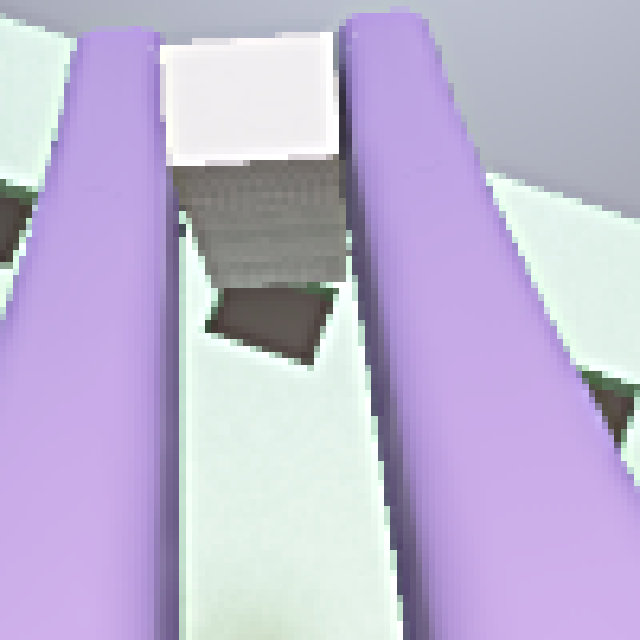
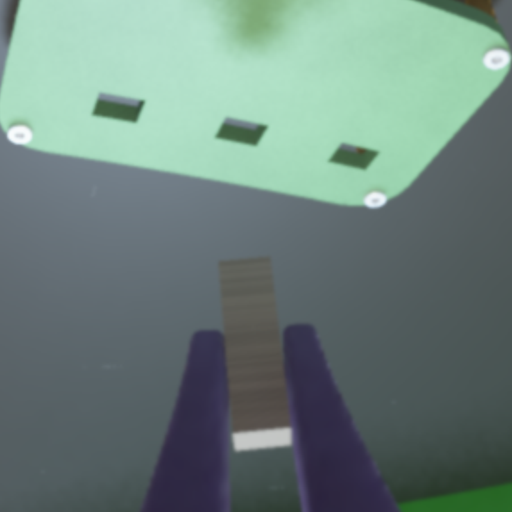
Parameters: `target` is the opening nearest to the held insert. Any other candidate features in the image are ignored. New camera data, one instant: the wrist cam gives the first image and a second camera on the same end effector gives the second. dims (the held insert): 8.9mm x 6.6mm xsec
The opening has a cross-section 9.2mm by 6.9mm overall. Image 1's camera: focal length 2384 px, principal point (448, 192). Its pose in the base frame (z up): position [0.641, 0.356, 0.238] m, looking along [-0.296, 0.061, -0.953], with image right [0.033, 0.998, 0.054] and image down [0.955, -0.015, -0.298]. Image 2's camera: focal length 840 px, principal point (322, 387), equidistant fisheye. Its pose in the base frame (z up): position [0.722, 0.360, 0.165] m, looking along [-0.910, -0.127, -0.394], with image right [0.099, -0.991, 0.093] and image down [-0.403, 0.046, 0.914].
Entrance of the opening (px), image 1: (271, 310)
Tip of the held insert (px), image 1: (277, 235)
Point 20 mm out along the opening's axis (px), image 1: (266, 240)
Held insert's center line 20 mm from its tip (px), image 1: (261, 158)
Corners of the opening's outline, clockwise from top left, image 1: (230, 253), (339, 288), (312, 367), (202, 332)
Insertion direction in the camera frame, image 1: [-0.05, 0.30, 0.95]
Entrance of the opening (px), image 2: (241, 131)
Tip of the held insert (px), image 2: (245, 269)
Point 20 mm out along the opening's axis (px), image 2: (245, 211)
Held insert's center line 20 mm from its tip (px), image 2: (255, 370)
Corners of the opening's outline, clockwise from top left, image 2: (225, 116), (269, 125), (256, 146), (214, 137)
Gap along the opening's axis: 35.4 mm
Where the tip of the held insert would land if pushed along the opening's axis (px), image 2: (237, 118)
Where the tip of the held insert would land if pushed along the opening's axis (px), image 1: (283, 360)

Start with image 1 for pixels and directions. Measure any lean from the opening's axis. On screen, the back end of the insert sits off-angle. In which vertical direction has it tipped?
Down

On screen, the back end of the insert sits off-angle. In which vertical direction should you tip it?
Up

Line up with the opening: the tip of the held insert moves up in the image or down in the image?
Up

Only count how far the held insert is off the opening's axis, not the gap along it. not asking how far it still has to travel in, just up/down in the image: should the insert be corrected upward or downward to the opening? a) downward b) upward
b

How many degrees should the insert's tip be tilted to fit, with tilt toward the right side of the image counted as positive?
-2°

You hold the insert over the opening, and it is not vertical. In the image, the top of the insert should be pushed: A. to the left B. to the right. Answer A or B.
B

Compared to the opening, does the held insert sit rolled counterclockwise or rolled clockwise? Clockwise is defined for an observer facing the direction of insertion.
Counterclockwise

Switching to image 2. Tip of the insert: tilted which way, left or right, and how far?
2° to the left

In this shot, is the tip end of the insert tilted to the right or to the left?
It's tilted to the left.

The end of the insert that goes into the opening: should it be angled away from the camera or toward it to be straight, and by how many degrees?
Toward the camera, 3°

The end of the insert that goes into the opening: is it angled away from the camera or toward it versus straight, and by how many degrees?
Away from the camera, 3°
